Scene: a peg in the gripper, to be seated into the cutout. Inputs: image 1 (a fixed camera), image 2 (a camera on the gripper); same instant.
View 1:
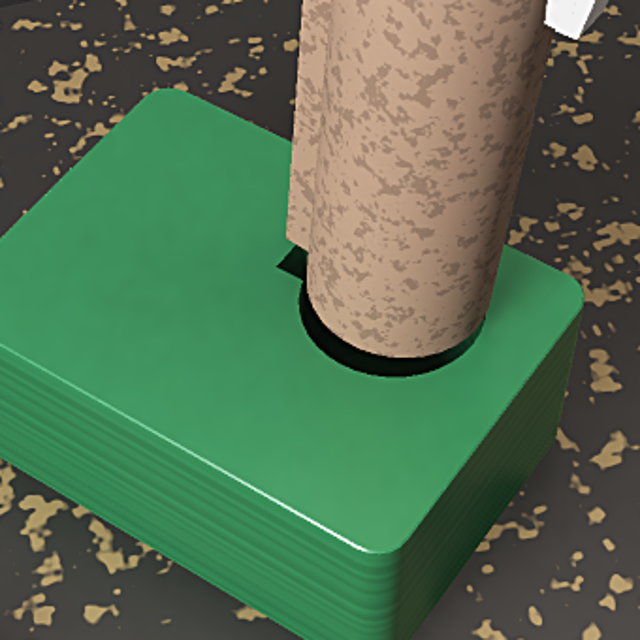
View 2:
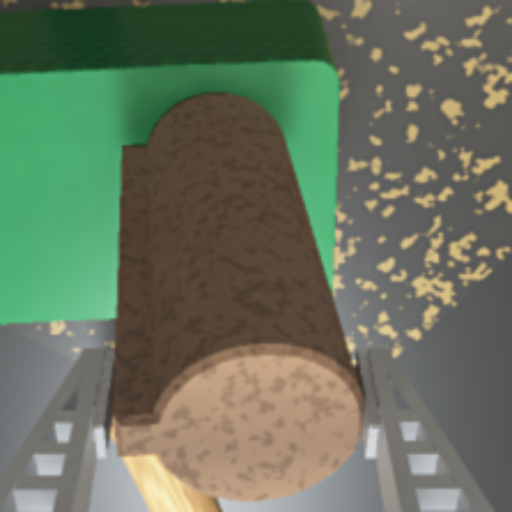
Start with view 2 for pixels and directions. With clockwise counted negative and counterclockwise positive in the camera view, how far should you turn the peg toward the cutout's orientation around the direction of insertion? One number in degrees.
+2°

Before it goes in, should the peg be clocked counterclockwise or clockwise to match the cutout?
counterclockwise

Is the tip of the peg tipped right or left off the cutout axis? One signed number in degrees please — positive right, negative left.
-4

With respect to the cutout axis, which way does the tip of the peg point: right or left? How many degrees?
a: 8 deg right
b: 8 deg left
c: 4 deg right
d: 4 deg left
d
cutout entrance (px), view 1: [392, 302]
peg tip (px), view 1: [398, 286]
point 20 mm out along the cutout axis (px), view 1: [396, 232]
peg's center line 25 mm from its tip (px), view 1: [412, 199]
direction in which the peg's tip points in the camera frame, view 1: [-0.03, 0.54, 0.84]
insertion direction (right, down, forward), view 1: [0.03, 0.57, 0.82]
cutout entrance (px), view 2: [217, 158]
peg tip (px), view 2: [216, 157]
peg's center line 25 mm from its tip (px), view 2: [224, 209]
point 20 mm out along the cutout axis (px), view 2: [217, 199]
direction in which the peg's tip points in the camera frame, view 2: [-0.09, -0.57, 0.82]
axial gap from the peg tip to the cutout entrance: 3 mm
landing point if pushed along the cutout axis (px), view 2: [216, 151]
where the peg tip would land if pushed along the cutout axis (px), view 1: [397, 296]
